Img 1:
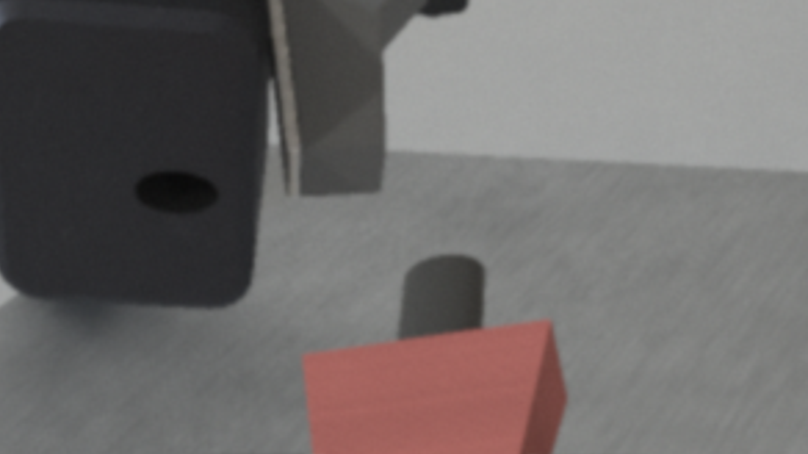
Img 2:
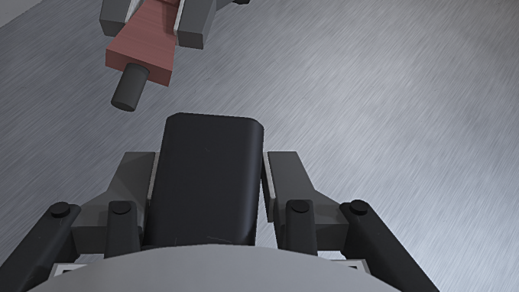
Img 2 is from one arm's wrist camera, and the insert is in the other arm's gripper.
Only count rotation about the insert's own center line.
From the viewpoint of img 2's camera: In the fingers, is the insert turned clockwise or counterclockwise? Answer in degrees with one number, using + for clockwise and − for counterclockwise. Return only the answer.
13.0
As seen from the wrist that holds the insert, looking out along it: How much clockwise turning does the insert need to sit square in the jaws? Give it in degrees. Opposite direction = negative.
13.0
